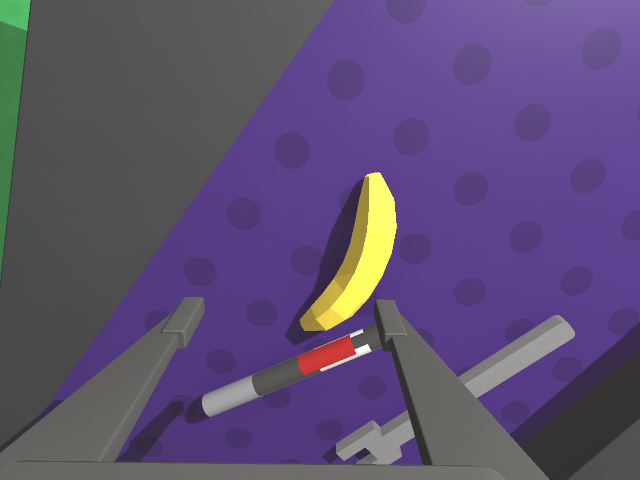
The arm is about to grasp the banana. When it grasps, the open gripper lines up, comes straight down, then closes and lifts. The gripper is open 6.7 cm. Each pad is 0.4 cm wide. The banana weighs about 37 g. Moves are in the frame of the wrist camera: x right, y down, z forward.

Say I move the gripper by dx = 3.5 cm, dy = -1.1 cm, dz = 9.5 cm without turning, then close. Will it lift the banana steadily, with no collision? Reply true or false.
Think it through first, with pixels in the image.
Open fingertips: [303, 262] and [409, 264]
Their height above the table: 0.6 cm
Way in: clear.
The fingers overlap it by 1.6 cm from their tips.
Width at the pads: 2.9 cm
Once gripped, the pads press on it about 20° from head-on.
Weight: about 37 g
Center of mass: [356, 266], 0.1 cm horizontally from the middle of where it's gripped
The pads can hold that.
Answer: true

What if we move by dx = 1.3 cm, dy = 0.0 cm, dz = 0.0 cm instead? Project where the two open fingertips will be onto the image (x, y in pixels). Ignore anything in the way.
[237, 304] and [406, 307]

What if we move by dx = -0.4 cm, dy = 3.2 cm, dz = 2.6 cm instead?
[211, 364] and [356, 366]

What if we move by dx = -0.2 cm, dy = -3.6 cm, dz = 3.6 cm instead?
[222, 219] and [360, 221]

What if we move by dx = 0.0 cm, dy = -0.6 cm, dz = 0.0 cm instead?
[204, 288] and [373, 291]

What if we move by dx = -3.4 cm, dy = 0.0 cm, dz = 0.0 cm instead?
[119, 304] and [289, 307]

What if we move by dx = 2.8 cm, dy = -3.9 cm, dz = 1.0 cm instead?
[278, 208] and [437, 211]

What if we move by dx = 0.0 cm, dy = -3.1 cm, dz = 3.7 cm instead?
[226, 228] and [363, 230]

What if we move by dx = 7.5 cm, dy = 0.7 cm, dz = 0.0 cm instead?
[393, 323] and [561, 326]
